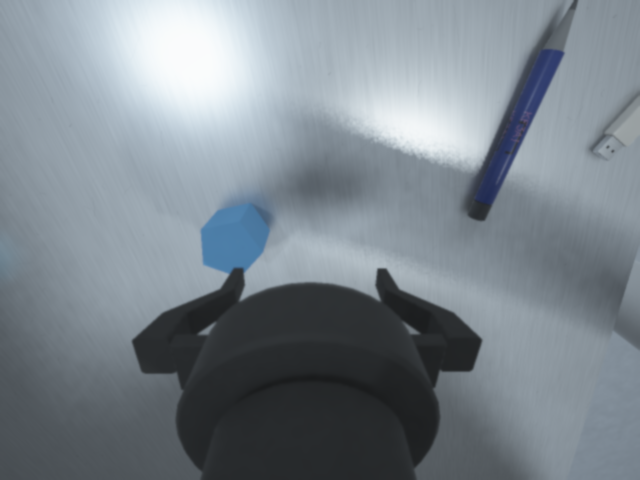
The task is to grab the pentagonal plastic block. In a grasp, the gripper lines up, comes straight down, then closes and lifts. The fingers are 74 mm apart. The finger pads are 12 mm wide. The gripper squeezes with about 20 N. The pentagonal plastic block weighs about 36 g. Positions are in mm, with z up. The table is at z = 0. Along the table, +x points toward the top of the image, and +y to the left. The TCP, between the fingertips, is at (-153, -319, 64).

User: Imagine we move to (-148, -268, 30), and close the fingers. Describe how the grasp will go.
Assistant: It's held firmly, and lifts cleanly.
